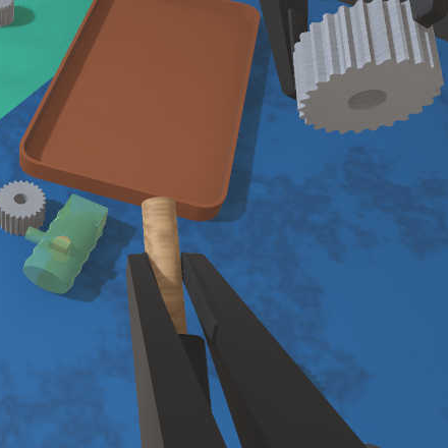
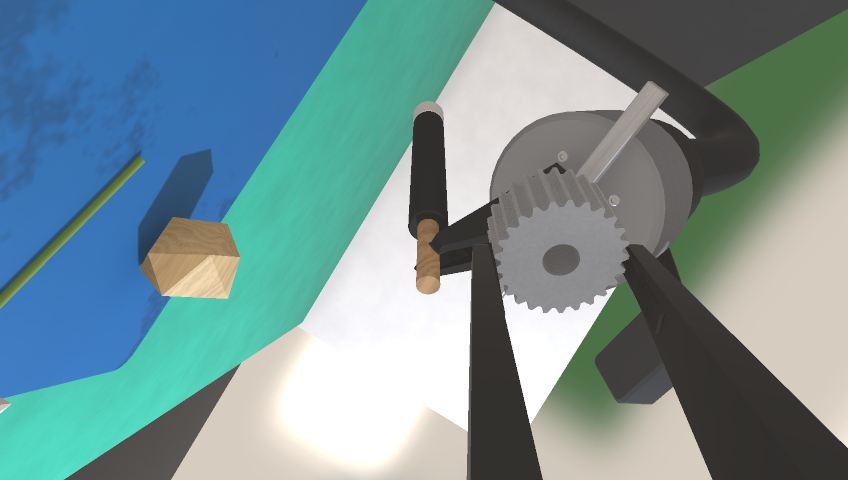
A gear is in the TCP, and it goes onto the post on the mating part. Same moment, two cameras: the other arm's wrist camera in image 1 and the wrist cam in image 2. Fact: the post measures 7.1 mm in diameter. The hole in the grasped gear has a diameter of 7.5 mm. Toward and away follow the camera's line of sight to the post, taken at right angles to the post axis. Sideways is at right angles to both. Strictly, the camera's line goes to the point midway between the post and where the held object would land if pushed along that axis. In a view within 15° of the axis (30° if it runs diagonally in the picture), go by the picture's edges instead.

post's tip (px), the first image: [158, 203]
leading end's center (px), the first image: [367, 100]
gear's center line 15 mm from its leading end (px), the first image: [359, 42]
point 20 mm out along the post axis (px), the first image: [151, 119]
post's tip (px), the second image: [428, 285]
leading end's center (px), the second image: [547, 223]
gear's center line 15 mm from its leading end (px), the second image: [560, 259]
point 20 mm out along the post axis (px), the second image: [428, 335]
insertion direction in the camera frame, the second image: [0.01, -0.60, 0.80]
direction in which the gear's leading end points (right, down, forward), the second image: [0.01, -0.51, 0.86]
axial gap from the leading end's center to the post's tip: 20.3 mm
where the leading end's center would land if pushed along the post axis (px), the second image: [533, 176]
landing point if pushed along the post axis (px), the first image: [385, 188]
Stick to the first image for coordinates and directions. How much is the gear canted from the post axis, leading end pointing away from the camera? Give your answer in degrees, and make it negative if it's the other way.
-5
